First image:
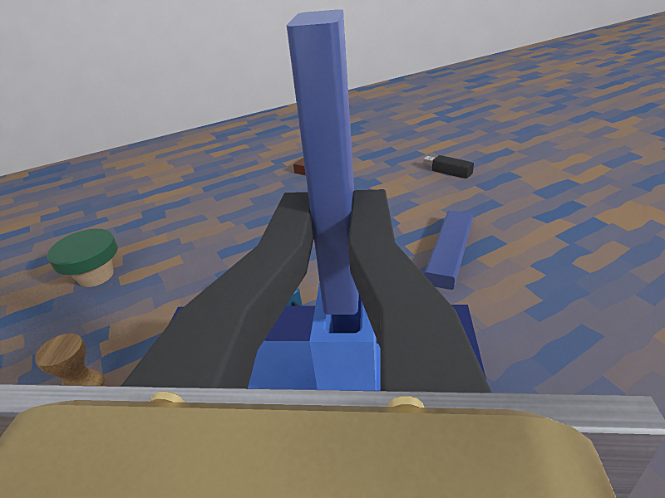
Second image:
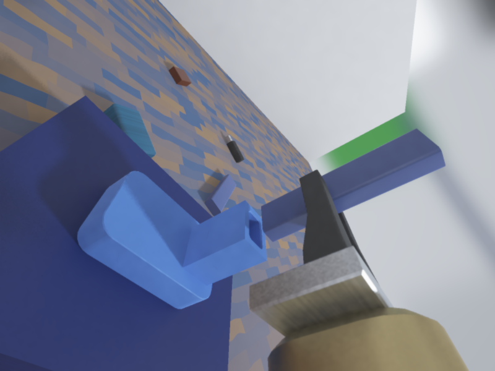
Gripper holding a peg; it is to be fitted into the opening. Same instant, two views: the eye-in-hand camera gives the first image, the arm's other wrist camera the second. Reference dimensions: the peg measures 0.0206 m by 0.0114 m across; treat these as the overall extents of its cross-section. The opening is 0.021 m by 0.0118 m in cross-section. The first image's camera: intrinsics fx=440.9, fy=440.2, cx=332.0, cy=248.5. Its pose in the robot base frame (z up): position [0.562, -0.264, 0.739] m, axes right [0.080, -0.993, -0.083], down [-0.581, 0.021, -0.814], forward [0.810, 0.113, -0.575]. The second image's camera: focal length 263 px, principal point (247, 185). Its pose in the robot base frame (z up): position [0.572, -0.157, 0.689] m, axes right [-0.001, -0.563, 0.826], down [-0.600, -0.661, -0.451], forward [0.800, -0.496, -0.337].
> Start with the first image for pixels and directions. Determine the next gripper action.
It's lined up and straight, so push it straight in.

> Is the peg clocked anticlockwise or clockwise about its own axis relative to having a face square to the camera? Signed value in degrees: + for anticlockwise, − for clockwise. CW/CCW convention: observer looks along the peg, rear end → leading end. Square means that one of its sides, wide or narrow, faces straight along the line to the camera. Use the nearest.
-7.2

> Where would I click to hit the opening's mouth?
(343, 309)

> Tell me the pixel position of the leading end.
(342, 293)

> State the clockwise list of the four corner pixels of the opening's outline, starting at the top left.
(329, 290), (361, 290), (359, 331), (324, 331)

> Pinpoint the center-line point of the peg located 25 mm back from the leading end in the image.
(336, 232)

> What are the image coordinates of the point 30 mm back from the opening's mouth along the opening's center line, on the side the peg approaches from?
(337, 239)

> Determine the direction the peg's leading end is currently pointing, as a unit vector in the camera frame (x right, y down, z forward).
[0.08, 0.81, 0.58]

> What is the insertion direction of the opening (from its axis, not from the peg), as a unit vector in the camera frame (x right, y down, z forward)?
[0.08, 0.81, 0.58]

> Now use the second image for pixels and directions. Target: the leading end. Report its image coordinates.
(267, 223)

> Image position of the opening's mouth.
(255, 228)

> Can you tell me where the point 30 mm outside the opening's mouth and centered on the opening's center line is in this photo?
(303, 206)

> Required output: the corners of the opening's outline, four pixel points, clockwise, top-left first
(249, 209), (260, 221), (262, 249), (249, 237)

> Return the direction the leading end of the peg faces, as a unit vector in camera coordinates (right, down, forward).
[-0.83, 0.45, 0.34]

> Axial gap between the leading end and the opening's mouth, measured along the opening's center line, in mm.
7.8 mm

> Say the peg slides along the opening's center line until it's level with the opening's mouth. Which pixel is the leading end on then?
(255, 228)

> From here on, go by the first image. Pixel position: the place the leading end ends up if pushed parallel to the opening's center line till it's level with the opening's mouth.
(343, 310)
